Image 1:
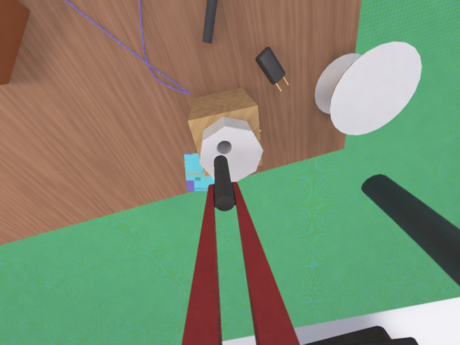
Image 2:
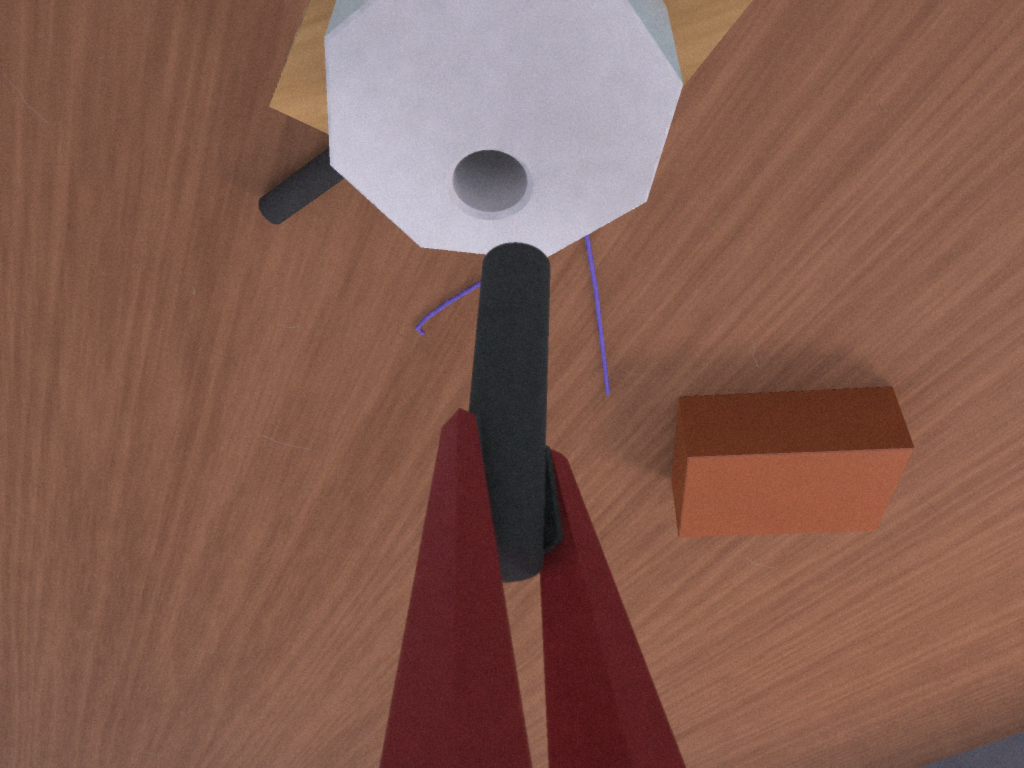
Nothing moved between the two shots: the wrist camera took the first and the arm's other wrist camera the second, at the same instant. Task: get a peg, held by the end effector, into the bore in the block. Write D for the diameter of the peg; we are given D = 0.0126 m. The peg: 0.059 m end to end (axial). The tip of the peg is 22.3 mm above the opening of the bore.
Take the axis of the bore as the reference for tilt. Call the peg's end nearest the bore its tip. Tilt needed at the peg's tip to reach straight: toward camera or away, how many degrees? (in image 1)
Toward, 4°
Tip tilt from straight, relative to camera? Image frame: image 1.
4° away from the camera.
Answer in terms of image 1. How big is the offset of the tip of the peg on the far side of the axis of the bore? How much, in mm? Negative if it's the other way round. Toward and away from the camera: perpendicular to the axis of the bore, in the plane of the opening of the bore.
2
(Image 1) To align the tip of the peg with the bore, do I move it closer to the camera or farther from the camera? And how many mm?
Closer, 2 mm
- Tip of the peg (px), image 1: [220, 161]
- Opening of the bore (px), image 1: [224, 148]
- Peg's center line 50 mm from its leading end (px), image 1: [224, 194]
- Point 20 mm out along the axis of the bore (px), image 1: [226, 157]
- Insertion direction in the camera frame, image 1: [-0.08, -0.57, 0.82]
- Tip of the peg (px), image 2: [516, 267]
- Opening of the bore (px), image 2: [489, 185]
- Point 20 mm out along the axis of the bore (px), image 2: [486, 251]
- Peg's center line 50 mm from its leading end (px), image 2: [501, 506]
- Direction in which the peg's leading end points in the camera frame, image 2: [0.05, -0.80, 0.60]
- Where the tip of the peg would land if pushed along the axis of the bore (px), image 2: [517, 192]
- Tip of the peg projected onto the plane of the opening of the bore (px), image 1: [219, 150]
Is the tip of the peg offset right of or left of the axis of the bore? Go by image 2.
Right
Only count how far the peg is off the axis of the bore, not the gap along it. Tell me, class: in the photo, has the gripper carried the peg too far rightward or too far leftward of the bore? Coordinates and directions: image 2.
It has carried it too far rightward.
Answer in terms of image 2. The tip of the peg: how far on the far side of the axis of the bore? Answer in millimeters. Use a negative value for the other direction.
2
